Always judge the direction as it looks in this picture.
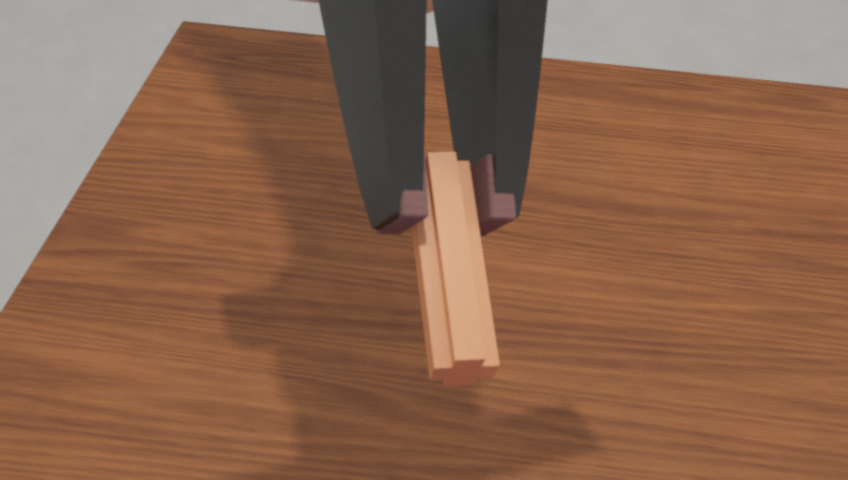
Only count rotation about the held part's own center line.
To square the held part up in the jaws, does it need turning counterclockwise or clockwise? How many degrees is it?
10.2° clockwise
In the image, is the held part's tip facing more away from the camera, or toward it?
toward
